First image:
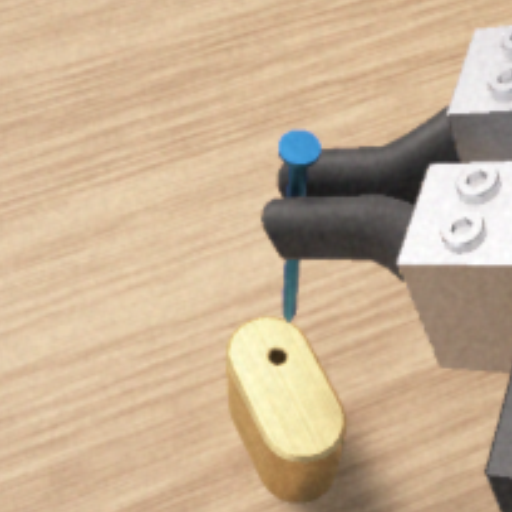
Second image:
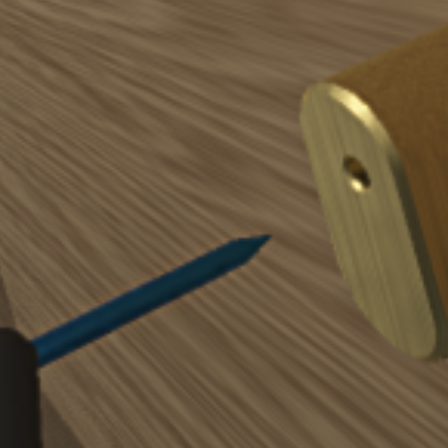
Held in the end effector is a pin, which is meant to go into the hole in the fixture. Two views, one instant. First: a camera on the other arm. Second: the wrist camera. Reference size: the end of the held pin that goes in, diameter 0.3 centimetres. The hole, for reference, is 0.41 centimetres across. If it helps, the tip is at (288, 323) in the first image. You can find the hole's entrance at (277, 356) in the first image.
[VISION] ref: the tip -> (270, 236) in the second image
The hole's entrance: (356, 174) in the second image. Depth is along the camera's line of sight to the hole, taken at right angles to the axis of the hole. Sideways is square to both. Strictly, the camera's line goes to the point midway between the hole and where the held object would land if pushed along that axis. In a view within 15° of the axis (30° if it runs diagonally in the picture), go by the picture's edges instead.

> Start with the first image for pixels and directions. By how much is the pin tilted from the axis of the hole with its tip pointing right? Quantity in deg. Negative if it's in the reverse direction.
0.0
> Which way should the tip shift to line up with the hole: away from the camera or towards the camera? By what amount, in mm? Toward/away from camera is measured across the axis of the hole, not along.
0.4 mm away
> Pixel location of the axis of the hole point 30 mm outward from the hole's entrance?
(280, 280)
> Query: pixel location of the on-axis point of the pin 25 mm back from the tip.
(293, 251)
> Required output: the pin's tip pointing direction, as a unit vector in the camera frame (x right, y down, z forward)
[-0.04, 0.35, 0.93]
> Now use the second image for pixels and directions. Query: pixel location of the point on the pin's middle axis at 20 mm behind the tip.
(128, 307)
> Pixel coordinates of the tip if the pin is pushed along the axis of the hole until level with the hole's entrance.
(367, 187)
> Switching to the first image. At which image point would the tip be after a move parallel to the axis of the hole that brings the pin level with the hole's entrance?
(286, 358)
